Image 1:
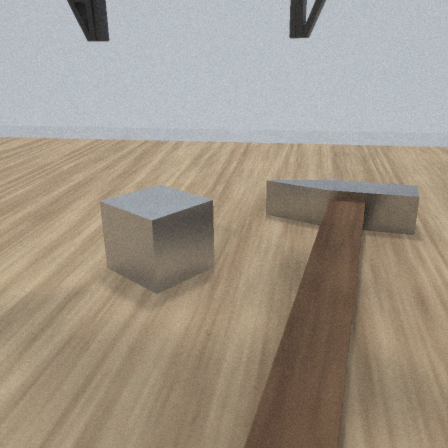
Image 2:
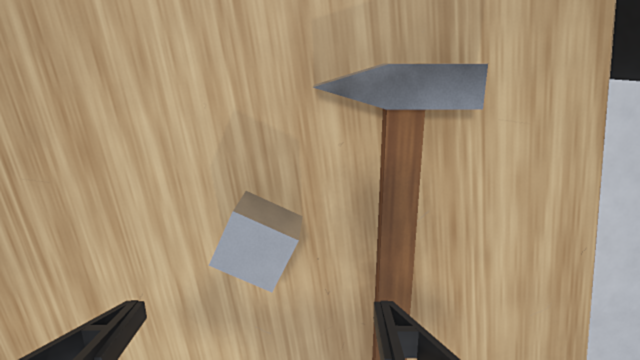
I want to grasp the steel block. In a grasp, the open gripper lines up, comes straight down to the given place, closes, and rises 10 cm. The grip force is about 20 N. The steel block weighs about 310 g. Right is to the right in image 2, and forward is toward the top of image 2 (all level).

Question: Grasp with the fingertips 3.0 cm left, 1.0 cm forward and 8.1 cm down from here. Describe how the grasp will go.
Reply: It slips out as the fingers close.
